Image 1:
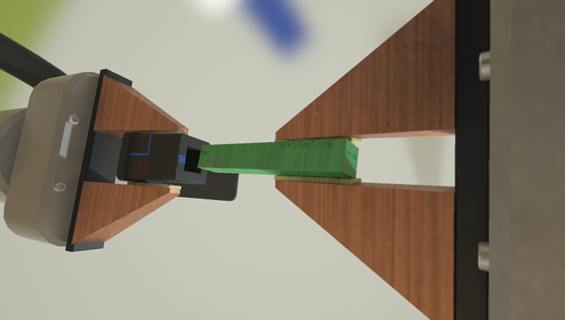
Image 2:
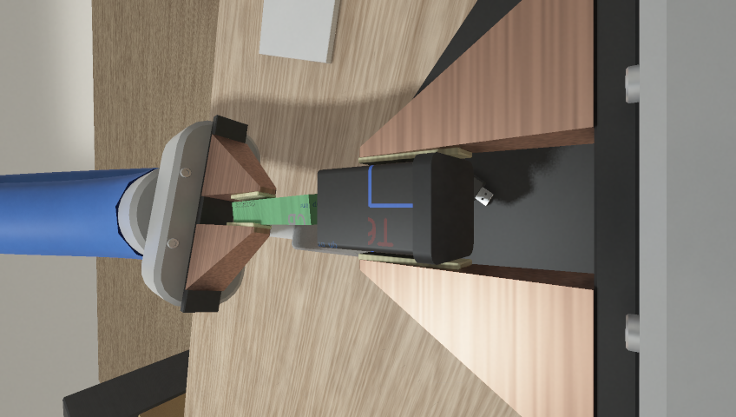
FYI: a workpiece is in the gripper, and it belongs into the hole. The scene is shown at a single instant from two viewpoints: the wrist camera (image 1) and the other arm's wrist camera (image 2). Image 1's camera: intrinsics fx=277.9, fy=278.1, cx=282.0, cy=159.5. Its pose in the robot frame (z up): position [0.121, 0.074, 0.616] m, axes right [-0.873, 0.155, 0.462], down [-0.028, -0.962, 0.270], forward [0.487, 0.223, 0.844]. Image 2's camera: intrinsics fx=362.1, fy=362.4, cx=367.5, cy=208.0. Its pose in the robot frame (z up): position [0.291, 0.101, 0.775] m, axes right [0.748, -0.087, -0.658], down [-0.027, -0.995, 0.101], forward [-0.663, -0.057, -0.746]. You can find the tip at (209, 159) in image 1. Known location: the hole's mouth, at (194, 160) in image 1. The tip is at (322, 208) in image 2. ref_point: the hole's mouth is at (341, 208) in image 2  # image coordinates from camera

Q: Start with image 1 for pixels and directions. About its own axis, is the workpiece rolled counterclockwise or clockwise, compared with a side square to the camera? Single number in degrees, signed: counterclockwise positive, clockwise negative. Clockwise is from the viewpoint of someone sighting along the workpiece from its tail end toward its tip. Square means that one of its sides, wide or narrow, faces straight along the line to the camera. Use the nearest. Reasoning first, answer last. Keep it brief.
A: Across its tip, its midline runs from (206, 169) to (211, 148)
Square to the camera, that would run from (209, 170) to (209, 147)
So it's rolled about 15° clockwise
Final answer: -15
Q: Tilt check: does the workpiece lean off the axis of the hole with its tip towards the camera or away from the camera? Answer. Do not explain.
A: Away
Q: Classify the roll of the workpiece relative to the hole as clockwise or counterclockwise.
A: Clockwise
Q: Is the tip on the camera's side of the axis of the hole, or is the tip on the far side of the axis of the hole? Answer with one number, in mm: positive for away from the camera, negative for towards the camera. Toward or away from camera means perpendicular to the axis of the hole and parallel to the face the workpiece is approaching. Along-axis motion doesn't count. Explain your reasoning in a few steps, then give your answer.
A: Tip at (209, 159), hole at (194, 160)
Gap along the axis ≈ 11.7 mm
Pushed straight in, it lands at (187, 158)
Its miss has a component of 6.9 px towards the camera
Scale that way ≈ 1.6 px/mm
Offset = 6.9 / 1.6 = 4.3 mm
Final answer: -4.3
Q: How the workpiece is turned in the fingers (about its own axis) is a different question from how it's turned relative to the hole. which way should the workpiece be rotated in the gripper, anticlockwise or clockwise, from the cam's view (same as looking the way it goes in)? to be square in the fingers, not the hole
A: anticlockwise
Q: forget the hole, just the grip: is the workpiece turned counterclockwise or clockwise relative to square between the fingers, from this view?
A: clockwise
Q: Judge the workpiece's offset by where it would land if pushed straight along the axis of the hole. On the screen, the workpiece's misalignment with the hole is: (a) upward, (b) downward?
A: (a) upward
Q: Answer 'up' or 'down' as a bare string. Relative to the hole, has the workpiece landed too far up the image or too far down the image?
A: up
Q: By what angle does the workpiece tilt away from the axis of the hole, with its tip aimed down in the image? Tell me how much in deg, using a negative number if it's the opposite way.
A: 0
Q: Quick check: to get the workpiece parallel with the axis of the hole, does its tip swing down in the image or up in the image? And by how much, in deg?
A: 0°
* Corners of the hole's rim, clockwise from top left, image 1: (187, 146), (203, 151), (200, 173), (184, 170)
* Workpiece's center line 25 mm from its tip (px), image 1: (253, 159)
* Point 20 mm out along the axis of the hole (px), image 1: (231, 161)
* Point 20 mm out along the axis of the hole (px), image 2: (293, 208)
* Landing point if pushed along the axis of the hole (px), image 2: (351, 208)
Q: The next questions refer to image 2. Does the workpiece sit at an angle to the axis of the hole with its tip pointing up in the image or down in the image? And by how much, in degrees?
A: 2° up
